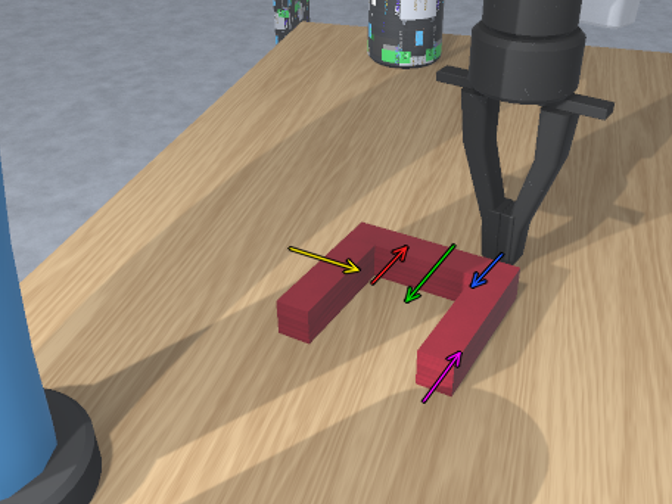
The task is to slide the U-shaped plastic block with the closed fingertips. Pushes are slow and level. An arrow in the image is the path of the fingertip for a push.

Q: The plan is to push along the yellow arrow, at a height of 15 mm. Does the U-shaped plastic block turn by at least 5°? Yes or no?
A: No
